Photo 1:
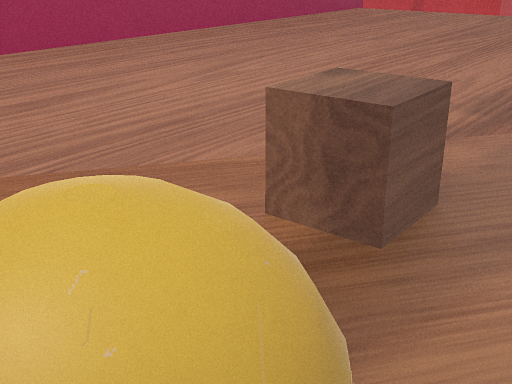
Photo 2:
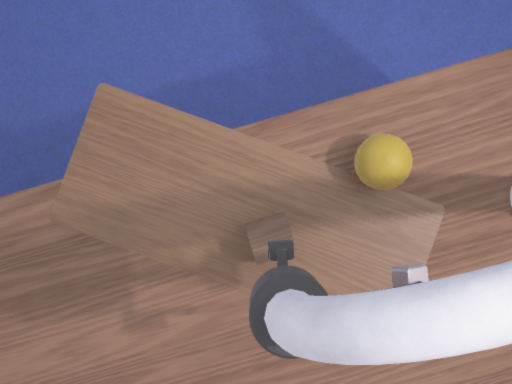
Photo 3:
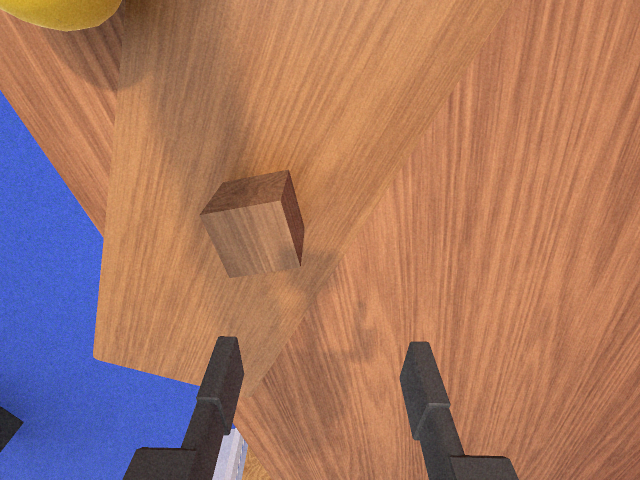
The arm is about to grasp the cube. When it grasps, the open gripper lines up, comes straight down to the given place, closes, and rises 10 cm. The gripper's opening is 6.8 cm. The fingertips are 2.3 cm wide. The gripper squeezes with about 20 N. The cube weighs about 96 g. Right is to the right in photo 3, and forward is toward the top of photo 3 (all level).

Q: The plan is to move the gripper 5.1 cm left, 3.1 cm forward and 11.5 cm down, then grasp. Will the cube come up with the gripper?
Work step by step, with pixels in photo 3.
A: Open fingertips: [199, 179] and [299, 182]
Their height above the table: 3.1 cm
Way in: clear.
The fingers overlap it by 2.3 cm from their tips.
They meet a corner or a slope.
That's too steep for friction to hold.
Answer: No
